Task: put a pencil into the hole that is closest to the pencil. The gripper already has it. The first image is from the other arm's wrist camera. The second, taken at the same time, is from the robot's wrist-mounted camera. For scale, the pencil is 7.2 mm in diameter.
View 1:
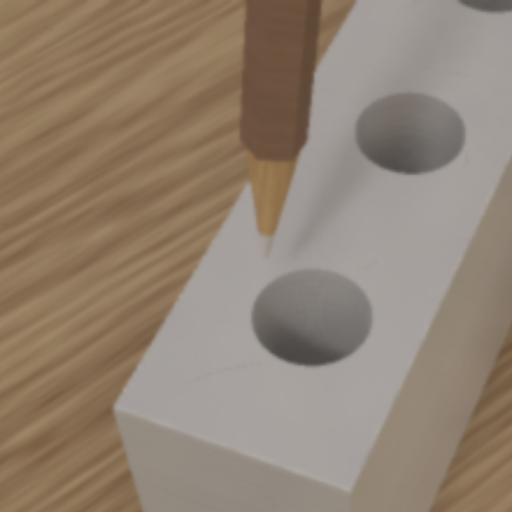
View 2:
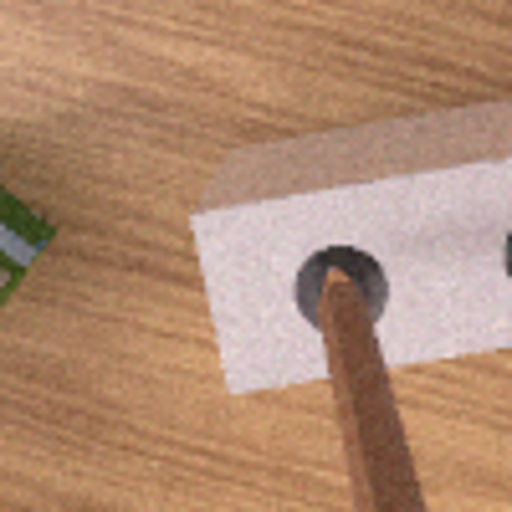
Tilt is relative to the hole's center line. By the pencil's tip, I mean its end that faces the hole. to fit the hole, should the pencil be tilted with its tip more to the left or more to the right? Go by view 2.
right

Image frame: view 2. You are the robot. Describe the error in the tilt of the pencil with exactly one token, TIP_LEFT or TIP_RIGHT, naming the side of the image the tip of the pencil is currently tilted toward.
TIP_LEFT

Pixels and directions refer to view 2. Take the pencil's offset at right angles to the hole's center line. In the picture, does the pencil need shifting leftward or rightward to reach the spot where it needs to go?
It needs shifting rightward.

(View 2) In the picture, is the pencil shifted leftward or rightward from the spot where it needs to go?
It's shifted leftward.

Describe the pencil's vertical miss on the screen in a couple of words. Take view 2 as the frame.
Too far up

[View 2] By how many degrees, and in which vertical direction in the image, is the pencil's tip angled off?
3° up

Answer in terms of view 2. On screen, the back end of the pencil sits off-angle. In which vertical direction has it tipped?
Down

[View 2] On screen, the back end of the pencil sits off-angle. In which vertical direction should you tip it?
Up
